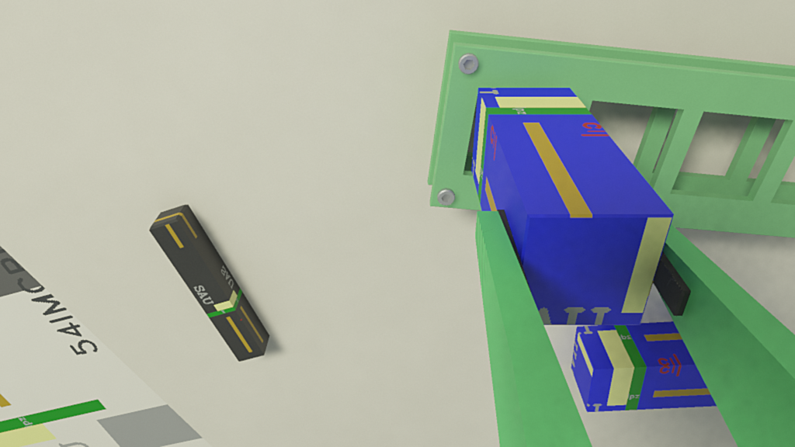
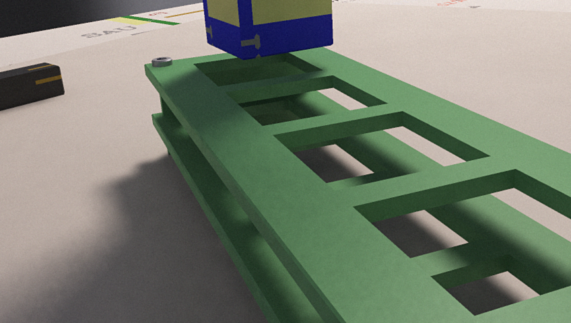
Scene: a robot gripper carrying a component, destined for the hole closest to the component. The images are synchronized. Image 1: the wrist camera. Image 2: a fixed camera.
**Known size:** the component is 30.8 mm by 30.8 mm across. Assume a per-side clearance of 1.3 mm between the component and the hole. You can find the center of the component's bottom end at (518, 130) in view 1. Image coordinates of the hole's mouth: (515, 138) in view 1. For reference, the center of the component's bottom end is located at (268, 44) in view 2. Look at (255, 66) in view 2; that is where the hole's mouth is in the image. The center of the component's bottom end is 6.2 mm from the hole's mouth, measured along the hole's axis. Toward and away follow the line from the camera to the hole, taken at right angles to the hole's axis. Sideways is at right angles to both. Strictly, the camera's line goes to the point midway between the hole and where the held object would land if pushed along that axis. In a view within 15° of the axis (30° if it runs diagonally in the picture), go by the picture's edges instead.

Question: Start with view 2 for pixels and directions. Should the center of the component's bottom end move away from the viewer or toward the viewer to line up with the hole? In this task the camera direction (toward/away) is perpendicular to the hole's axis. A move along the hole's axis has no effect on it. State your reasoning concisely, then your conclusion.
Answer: View 2: tip at (268, 44), hole at (255, 66)
View 1: tip at (518, 130), hole at (515, 138)
Let g be the gap along the axis, d the offset away from view 2's camera, and s the offset to the right in view 2
s ≈ 4.8 mm
In view 2 it looks 6.7 mm out along the axis: 0.97 g + 0.23 d = 6.7
In view 1 it looks -2.0 mm out along the axis: 0.43 g - 0.71 d - 0.56 s = -2.0
Solving: g = 6.2 mm, d = 2.8 mm
=> Toward

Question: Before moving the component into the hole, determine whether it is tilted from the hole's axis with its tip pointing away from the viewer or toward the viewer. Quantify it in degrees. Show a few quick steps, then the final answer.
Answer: If it were straight, the component would be seen about 78° from end-on
It's seen about 78° from end-on
Its back end leans 78 - 78 = 0°
=> 0°

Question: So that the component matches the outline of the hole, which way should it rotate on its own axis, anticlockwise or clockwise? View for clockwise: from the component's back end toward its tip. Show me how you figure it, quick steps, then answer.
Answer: Across its tip, its midline runs from (225, 51) to (308, 38)
Matched to the hole, that would run from (224, 51) to (310, 39)
So it's rolled about 6° anticlockwise
=> Clockwise

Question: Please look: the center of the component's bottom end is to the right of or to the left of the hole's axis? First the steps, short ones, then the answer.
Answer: Tip at (268, 44), hole at (255, 66)
Gap along the axis ≈ 6.2 mm
Pushed straight in, it lands at (269, 63)
Its miss has a component of 14.7 px to the right
Scale that way ≈ 3.07 px/mm
Offset = 14.7 / 3.07 = 4.8 mm
=> Right
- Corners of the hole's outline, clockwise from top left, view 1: (478, 89), (572, 98), (549, 182), (462, 175)
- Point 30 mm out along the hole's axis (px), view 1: (532, 175)
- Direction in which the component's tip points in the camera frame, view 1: [0.00, -0.53, 0.85]
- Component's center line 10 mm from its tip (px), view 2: (265, 13)
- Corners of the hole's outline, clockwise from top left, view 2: (193, 63), (285, 50), (323, 70), (218, 86)
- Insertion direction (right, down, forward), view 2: [0.06, 0.93, 0.37]
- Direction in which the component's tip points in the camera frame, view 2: [0.06, 0.93, 0.37]
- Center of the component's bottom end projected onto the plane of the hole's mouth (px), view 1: (515, 123)
